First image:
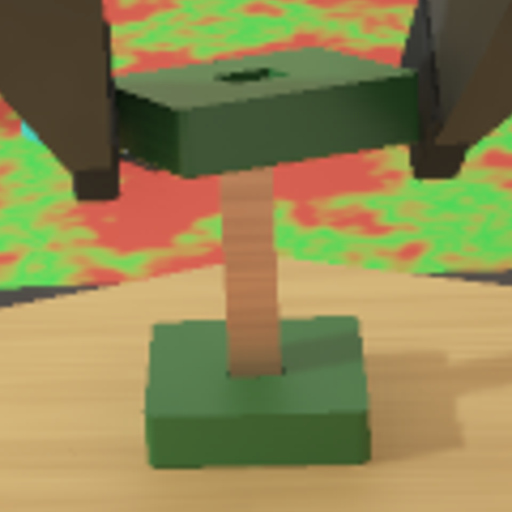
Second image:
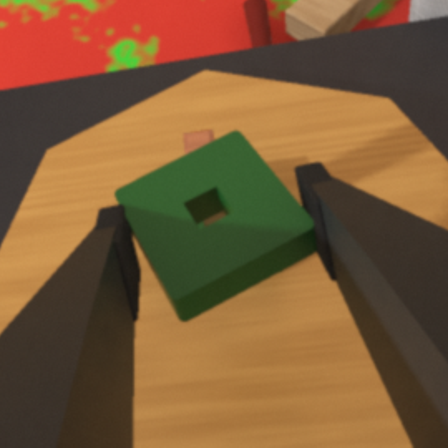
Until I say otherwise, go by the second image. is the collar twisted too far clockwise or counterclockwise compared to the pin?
counterclockwise

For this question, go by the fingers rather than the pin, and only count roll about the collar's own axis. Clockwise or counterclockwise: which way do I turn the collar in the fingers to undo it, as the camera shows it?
clockwise

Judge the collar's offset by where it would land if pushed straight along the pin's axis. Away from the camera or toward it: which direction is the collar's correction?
Away from the camera.

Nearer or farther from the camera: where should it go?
farther

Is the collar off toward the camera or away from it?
toward

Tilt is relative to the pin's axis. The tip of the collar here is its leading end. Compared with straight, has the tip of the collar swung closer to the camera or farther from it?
closer

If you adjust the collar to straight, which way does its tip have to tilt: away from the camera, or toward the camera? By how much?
Away from the camera, 10 degrees
